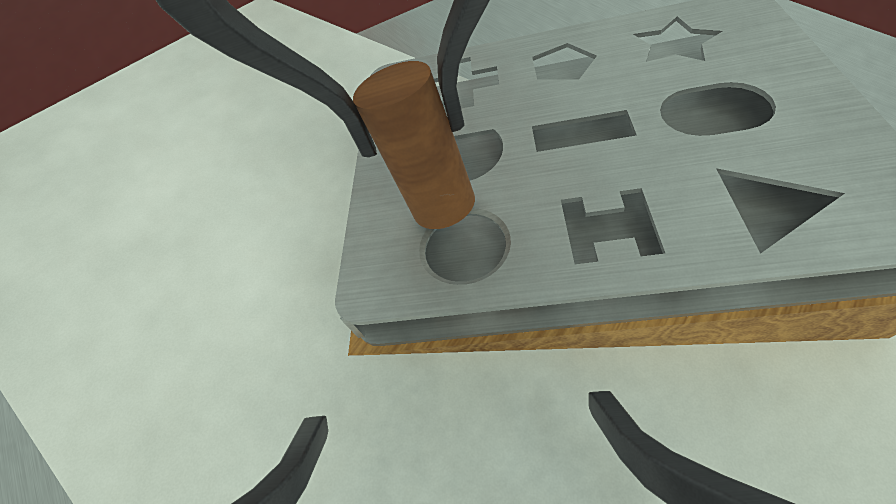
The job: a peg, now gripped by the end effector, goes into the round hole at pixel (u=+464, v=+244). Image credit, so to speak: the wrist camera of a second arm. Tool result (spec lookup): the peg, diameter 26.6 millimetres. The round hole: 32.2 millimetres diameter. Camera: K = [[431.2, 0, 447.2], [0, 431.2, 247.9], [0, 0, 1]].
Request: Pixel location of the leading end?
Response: (443, 204)
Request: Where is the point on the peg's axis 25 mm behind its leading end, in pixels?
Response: (422, 157)
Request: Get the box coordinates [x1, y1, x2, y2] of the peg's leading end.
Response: [413, 182, 474, 228]
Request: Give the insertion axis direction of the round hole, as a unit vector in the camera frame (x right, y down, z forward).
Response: [0.21, 0.56, 0.80]
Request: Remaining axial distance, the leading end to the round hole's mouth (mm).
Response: 3.7 mm
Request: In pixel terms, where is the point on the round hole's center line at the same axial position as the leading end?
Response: (462, 238)
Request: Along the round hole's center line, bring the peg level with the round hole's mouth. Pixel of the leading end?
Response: (445, 210)
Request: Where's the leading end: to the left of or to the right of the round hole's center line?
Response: Left
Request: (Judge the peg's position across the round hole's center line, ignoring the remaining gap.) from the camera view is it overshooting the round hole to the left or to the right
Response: to the left
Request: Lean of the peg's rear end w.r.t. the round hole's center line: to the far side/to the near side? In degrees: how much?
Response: Far side, 7 degrees
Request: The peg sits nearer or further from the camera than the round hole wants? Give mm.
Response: Further, 19.5 mm.
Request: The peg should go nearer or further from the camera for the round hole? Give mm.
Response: Nearer, 19.5 mm.
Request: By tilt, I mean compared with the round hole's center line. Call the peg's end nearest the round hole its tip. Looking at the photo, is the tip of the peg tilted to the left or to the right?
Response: To the right.
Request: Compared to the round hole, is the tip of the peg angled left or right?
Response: Right.
